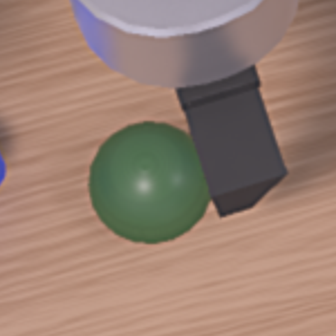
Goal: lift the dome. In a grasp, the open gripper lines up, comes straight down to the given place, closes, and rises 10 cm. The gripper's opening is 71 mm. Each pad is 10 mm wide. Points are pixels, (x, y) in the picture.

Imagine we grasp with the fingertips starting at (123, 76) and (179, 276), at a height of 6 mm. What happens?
It's held firmly, and lifts cleanly.
